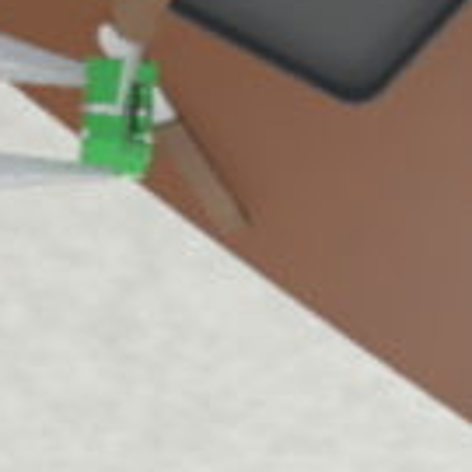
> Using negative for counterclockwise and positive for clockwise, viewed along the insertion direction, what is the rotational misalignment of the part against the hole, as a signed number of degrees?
+17°
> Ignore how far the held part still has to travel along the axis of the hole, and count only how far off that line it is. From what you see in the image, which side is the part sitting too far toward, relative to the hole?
The left
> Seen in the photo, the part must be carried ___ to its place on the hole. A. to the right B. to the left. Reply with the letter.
A
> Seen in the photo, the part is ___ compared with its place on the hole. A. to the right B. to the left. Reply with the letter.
B
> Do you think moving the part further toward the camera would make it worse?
Yes
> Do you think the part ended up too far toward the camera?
Yes
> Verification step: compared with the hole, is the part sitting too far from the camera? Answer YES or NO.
NO
